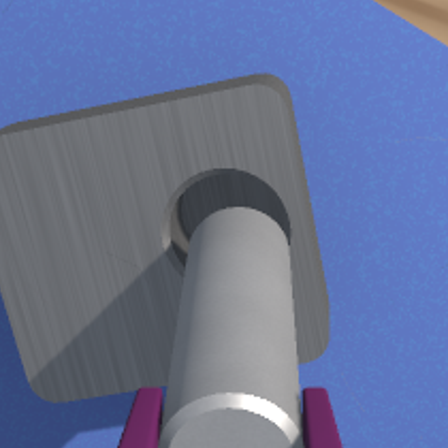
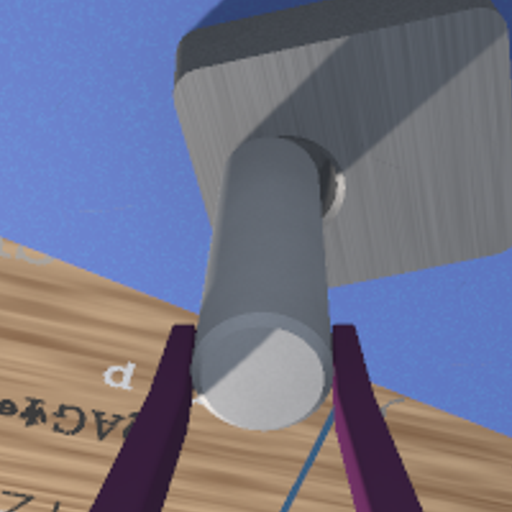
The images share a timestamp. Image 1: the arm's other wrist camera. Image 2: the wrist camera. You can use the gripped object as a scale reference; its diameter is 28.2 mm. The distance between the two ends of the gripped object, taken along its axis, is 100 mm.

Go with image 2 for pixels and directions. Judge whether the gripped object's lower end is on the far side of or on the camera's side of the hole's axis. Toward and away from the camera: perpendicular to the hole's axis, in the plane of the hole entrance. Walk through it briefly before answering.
Image 2: tip at x=270, y=180, hole at x=282, y=191
Image 1: tip at x=238, y=251, hole at x=225, y=233
Let g be the gap along the axis, d the offset away from image 2's camera, and s the offset to the right in image 2
s ≈ -3.4 mm
In image 2 it looks -3.5 mm out along the axis: 0.52 g + 0.86 d + 0.01 s = -3.5
In image 1 it looks 3.6 mm out along the axis: 0.27 g - 0.87 d + 0.42 s = 3.6
Solving: g = 1.9 mm, d = -5.2 mm
Answer: camera's side
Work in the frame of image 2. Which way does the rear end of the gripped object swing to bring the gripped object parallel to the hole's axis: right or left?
right
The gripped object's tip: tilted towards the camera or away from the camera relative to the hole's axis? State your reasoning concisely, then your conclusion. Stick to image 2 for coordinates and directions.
Tip at x=270, y=180
50 mm back along its center line: x=266, y=260
If it were straight, that would be at x=280, y=283
The difference has a component of 22.6 px towards the camera
At about 3.32 px/mm, that's 22.6 / 3.32 = 6.8 mm
Its rear end leans asin(6.8 / 50) = 8° that way, so its tip points away from the camera
Answer: away
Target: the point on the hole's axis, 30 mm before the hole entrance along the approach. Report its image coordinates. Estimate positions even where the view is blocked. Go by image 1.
x=214, y=263
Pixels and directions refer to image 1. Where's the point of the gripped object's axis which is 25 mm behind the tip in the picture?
x=237, y=290
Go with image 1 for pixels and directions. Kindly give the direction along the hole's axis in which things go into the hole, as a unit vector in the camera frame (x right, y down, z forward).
[0.07, -0.36, 0.93]
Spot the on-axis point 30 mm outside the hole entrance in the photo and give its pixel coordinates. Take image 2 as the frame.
x=290, y=249
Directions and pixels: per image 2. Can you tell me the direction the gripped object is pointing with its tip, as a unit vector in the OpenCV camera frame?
[0.00, -0.48, 0.88]
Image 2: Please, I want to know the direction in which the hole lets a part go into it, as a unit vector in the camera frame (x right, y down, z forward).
[-0.07, -0.59, 0.81]
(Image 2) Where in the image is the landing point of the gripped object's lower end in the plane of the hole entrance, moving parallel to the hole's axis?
x=269, y=177
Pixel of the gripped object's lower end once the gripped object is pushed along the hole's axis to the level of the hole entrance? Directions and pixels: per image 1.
x=239, y=250
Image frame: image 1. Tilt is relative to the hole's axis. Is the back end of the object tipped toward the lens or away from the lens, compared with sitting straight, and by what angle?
Away from the lens, 6°
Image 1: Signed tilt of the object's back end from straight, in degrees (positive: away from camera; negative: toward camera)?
+6°
